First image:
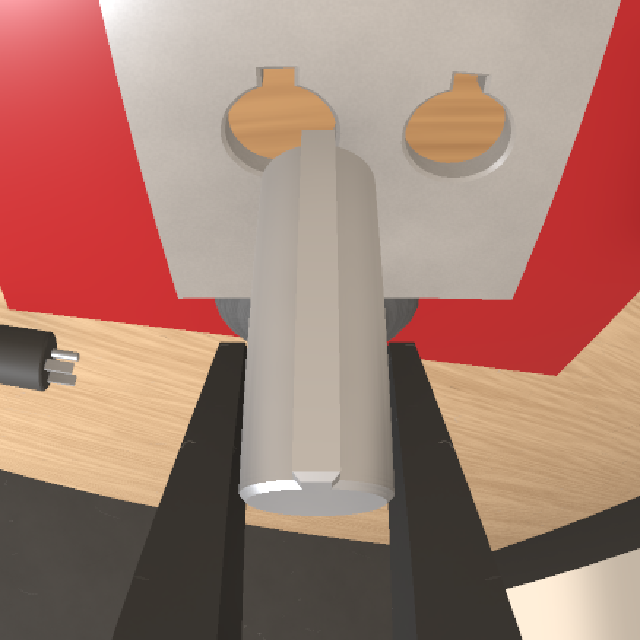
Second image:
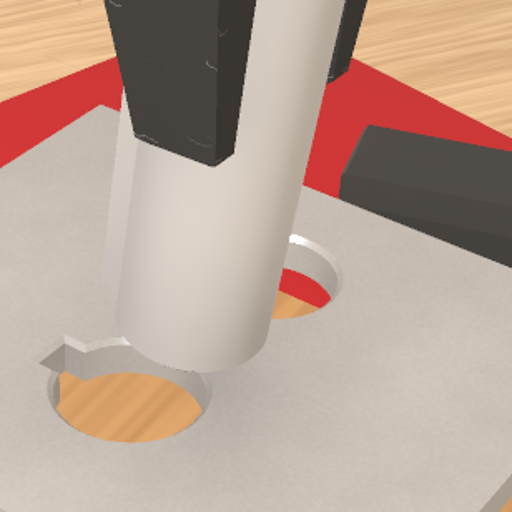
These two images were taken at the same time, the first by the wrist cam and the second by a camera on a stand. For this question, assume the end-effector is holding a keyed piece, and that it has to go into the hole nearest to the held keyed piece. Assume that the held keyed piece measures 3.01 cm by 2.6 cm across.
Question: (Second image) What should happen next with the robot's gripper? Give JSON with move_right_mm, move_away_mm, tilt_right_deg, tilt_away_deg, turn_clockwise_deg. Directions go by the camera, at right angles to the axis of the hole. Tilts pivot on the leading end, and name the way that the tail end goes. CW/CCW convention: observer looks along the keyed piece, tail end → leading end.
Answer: {"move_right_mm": -10.1, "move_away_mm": -3.8, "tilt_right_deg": -5, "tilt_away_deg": 4, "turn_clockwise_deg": 0}
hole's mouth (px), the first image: x=280, y=134
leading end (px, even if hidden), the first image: x=318, y=182
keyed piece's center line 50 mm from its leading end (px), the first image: x=317, y=383
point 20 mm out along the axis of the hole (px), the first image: x=275, y=186
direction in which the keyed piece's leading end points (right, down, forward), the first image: [0.00, -0.89, 0.46]
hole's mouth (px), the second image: x=129, y=387
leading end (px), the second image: x=191, y=324
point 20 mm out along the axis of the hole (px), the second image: x=131, y=293
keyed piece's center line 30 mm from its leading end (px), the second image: x=217, y=179
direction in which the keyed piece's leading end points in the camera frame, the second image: [-0.09, 0.67, 0.73]
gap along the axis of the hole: 11.3 mm
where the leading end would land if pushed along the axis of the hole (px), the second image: x=188, y=375
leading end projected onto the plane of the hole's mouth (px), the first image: x=318, y=154
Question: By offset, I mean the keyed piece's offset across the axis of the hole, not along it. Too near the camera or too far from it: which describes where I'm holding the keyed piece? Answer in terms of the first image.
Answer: Too far from it.
